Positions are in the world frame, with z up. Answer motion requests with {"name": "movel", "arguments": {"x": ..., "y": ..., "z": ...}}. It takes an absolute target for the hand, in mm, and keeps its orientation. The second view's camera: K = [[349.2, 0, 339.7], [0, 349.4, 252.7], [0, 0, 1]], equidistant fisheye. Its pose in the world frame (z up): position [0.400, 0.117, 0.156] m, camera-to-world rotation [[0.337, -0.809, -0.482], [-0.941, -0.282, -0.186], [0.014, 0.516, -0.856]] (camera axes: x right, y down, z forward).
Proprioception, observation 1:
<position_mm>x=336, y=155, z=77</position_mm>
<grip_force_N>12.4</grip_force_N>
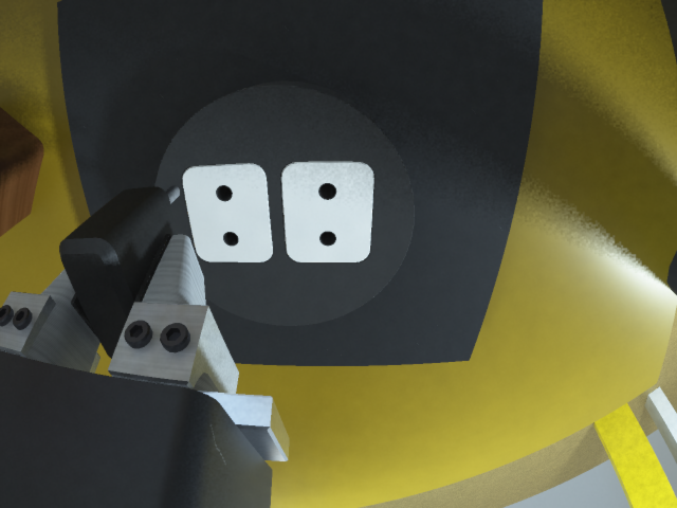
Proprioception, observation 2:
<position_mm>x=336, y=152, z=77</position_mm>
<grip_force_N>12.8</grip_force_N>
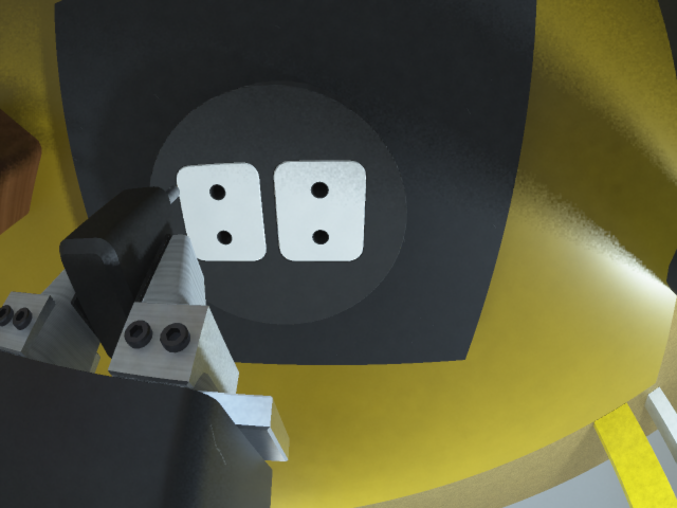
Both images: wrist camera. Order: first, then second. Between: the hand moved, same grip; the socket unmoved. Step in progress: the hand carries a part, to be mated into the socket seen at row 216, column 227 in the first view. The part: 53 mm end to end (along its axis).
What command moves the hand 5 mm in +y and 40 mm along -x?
{"name": "movel", "arguments": {"x": 296, "y": 157, "z": 77}}
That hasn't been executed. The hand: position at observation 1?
x=336, y=155, z=77
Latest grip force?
12.8 N
